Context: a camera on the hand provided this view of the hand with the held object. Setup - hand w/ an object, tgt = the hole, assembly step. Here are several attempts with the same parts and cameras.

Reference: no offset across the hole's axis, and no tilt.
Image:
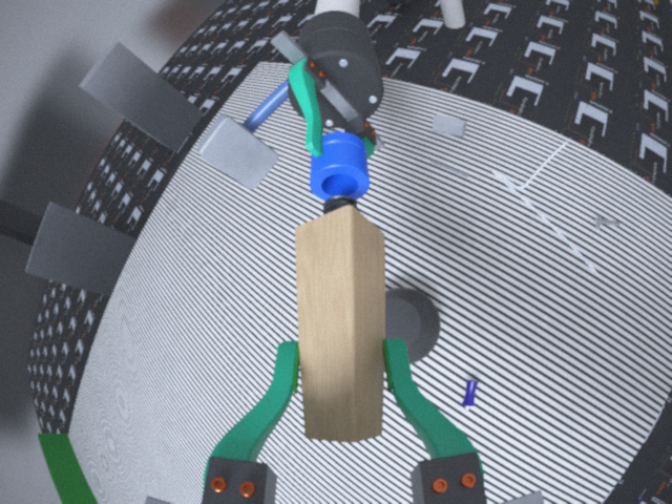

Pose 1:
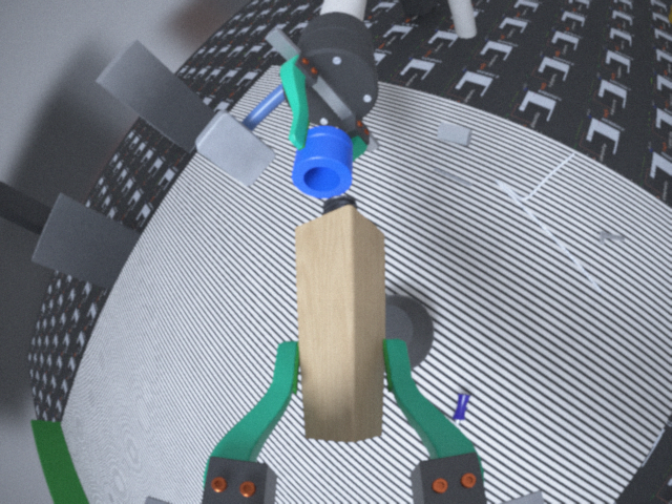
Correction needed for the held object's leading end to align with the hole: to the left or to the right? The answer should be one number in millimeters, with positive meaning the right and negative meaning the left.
-9

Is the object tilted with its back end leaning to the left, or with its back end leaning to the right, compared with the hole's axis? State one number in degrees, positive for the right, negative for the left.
3

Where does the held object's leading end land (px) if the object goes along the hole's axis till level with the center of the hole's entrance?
[341, 185]

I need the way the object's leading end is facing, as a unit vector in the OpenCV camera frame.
[-0.01, -0.89, 0.46]

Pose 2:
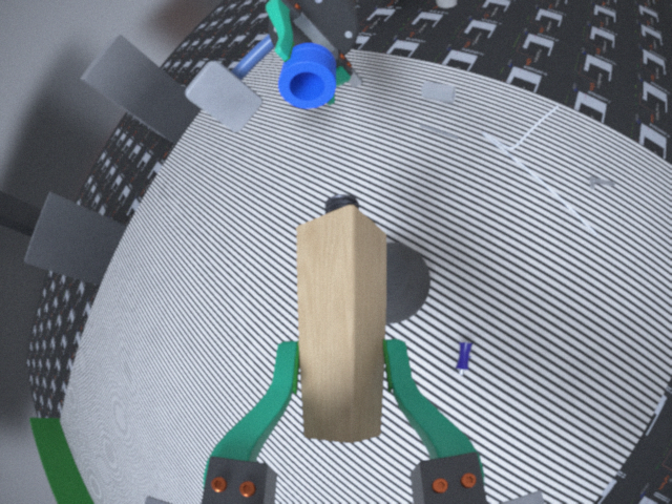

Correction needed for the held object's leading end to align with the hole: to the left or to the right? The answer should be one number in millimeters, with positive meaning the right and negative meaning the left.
-18

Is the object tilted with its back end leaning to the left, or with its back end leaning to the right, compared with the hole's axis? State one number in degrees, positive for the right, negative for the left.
0

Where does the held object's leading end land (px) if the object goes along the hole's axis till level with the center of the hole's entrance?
[340, 129]

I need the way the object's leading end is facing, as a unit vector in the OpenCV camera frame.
[0.00, -0.89, 0.45]

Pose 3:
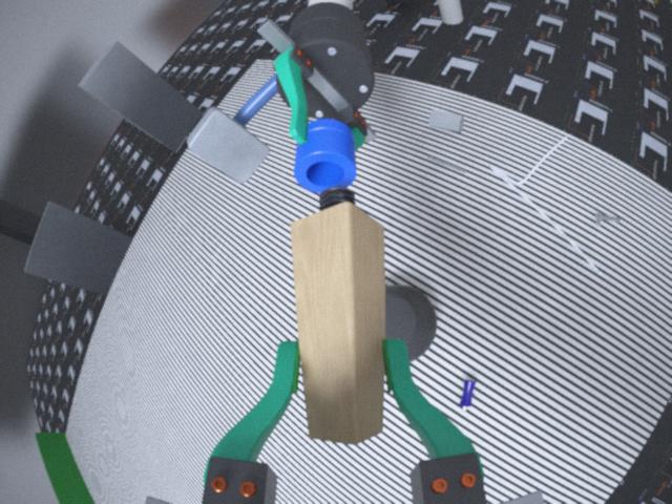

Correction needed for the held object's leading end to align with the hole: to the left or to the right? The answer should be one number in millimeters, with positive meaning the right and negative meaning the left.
-5

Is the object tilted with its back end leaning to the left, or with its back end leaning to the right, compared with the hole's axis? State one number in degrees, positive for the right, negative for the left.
2

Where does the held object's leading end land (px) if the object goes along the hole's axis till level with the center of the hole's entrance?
[336, 174]

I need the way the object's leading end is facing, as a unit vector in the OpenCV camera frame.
[-0.04, -0.94, 0.34]

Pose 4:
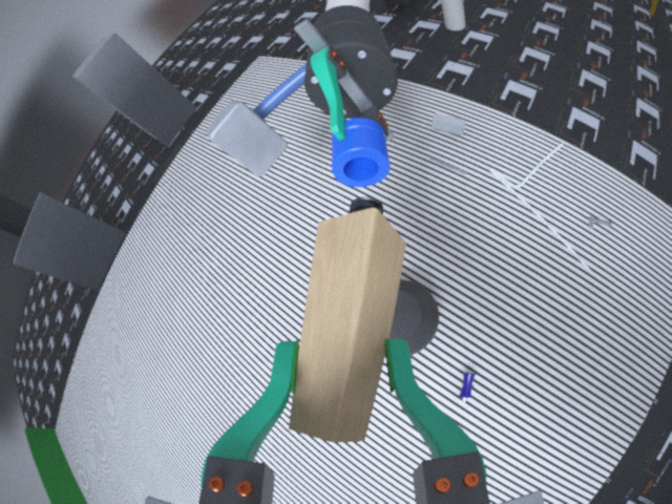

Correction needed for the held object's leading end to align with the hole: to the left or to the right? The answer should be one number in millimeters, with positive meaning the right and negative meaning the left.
-1

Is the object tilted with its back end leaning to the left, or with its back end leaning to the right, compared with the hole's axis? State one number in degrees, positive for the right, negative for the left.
-11

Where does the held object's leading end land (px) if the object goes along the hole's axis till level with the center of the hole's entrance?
[364, 171]

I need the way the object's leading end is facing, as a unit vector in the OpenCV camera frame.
[0.18, -0.87, 0.45]

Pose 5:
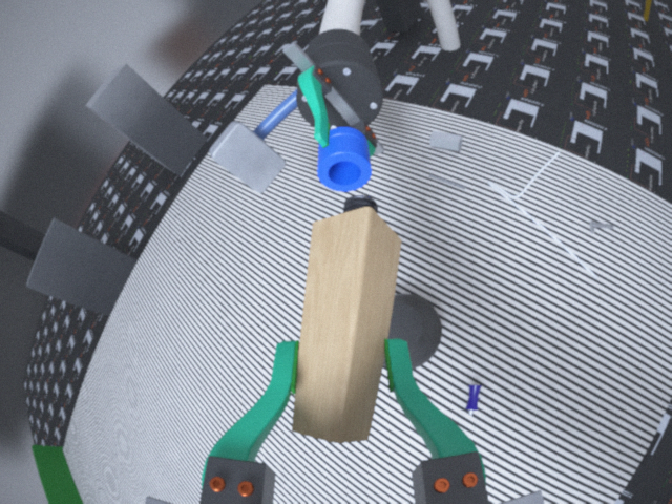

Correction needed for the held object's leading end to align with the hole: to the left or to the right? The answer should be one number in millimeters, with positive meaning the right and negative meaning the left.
-7

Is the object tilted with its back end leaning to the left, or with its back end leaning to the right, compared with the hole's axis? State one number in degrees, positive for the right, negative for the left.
-9

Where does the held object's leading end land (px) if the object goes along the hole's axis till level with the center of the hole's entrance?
[357, 164]

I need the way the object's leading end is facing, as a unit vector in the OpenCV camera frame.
[0.14, -0.89, 0.44]

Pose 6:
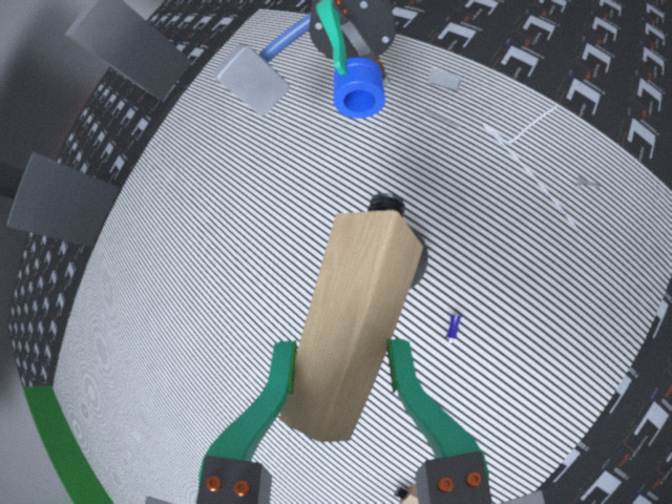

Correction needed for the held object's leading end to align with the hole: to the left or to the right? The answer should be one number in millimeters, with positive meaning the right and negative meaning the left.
-10

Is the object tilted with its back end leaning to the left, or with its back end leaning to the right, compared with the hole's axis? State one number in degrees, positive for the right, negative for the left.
-18

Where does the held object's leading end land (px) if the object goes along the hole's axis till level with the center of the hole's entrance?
[378, 100]

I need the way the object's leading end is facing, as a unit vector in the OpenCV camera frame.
[0.31, -0.89, 0.34]

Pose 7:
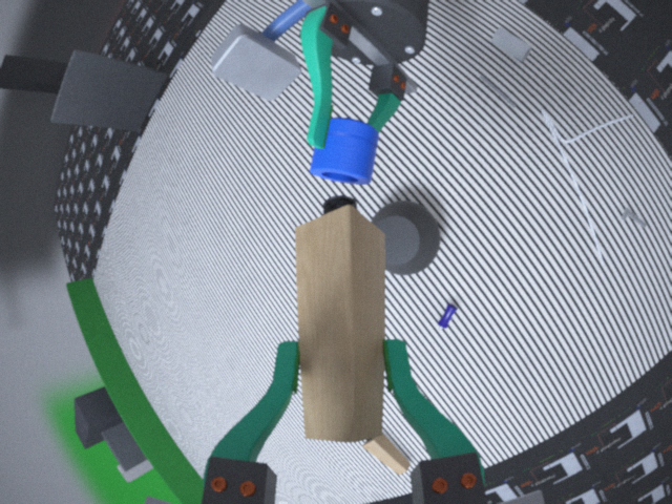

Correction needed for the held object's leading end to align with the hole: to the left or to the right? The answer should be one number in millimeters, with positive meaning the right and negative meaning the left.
-2

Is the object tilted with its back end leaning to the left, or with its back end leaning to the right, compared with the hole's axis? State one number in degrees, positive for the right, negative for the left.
9

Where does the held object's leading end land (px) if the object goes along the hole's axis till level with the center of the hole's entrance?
[345, 178]

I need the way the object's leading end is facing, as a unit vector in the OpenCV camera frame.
[-0.01, -0.89, 0.46]
